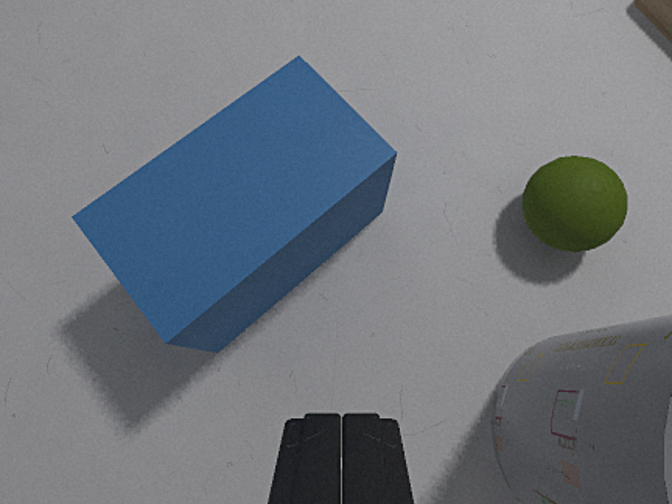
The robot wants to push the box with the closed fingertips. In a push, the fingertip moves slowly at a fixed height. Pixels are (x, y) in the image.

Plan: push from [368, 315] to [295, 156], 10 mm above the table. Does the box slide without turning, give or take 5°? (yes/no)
no
